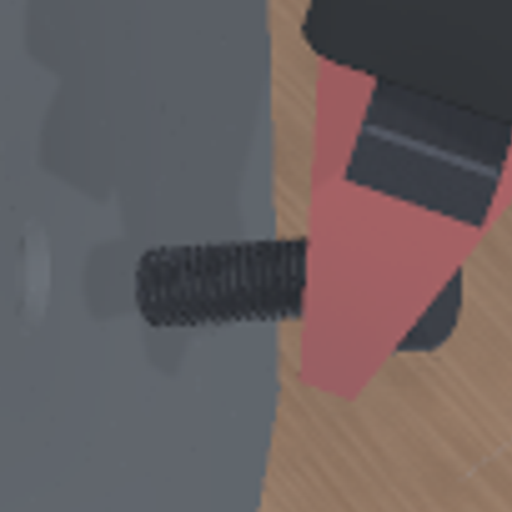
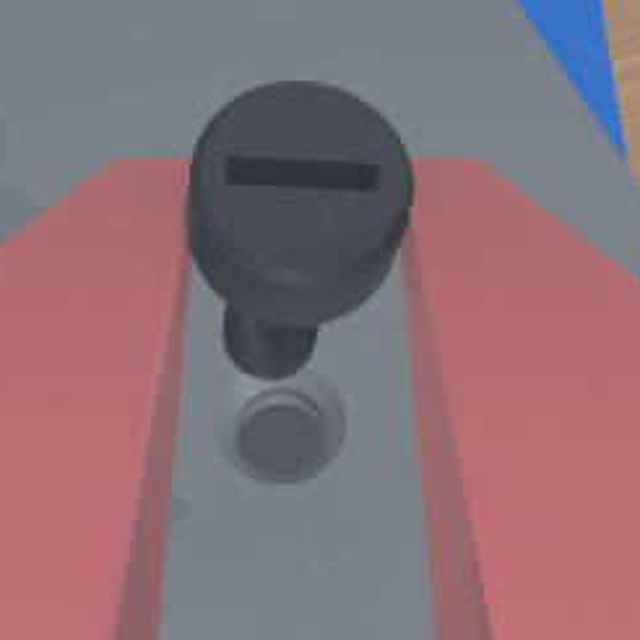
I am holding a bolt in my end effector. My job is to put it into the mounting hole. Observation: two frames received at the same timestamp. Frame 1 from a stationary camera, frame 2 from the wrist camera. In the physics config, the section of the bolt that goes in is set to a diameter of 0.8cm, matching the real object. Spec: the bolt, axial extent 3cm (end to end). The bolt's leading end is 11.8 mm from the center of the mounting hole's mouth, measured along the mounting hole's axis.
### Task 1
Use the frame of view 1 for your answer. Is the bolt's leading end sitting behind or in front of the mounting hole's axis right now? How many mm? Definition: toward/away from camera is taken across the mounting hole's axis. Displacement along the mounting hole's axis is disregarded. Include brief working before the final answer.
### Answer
View 1: tip at (152, 287), mounting hole at (32, 277)
View 2: tip at (268, 335), mounting hole at (280, 421)
Let g be the gap along the axis, d the offset away from view 1's camera, and s the offset downward in view 1
s ≈ 0.6 mm
In view 1 it looks 11.8 mm out along the axis: 0.96 g + 0.29 d = 11.8
In view 2 it looks -0.9 mm across the axis (right is positive): -0.78 d + 0.63 s = -0.9
Solving: g = 11.8 mm, d = 1.6 mm
Final answer: Behind, 1.6 mm

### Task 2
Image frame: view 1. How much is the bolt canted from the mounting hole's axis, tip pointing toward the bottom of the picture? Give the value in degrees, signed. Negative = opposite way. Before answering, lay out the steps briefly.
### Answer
Tip at (152, 287)
10 mm back along its center line: (244, 281)
If it were straight, that would be at (250, 290)
The difference has a component of 8.7 px toward the top of the picture
At about 10.37 px/mm, that's 8.7 / 10.37 = 0.8 mm
Its back end leans asin(0.8 / 10) = 5° that way, so its tip points toward the bottom of the picture
Final answer: 5

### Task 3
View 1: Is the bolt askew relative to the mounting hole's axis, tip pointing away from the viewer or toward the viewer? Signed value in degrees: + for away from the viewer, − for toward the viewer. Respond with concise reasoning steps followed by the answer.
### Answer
If it were straight, the bolt would be seen about 74° from end-on
It's seen about 64° from end-on
Its back end leans 74 - 64 = 10° toward the viewer, so its tip points away from the viewer
Final answer: 10

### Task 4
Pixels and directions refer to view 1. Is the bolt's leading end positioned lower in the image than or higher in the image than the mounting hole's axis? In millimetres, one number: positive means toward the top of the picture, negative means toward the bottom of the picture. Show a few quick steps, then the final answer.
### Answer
Tip at (152, 287), mounting hole at (32, 277)
Gap along the axis ≈ 11.8 mm
Pushed straight in, it lands at (37, 284)
Its miss has a component of 6.7 px toward the bottom of the picture
Scale that way ≈ 10.25 px/mm
Offset = 6.7 / 10.25 = 0.7 mm
Final answer: -0.7

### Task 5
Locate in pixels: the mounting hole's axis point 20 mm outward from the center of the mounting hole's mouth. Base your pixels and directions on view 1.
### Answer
(228, 283)

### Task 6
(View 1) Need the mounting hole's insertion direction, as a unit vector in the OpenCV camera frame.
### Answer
[-0.97, 0.01, 0.26]

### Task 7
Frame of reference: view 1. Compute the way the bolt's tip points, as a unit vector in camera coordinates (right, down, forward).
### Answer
[-0.90, 0.12, 0.42]

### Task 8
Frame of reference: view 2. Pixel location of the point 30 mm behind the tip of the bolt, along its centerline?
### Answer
(303, 175)

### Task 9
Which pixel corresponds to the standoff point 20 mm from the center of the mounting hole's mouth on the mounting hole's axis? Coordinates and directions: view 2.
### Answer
(278, 298)

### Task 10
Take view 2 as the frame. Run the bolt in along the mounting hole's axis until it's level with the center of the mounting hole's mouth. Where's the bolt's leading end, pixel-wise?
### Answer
(270, 405)

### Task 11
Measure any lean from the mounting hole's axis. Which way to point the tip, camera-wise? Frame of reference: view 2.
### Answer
Toward the camera.
